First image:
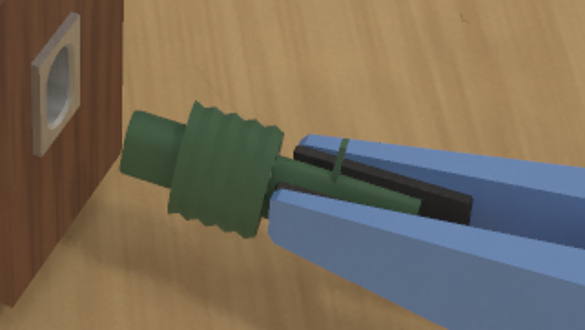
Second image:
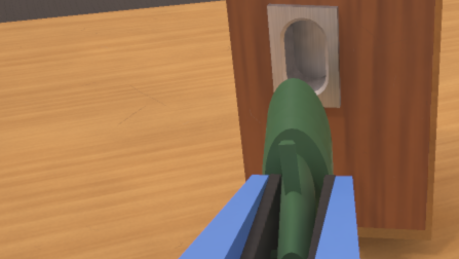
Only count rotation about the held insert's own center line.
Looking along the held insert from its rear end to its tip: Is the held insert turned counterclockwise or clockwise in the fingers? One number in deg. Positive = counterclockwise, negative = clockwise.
1.6
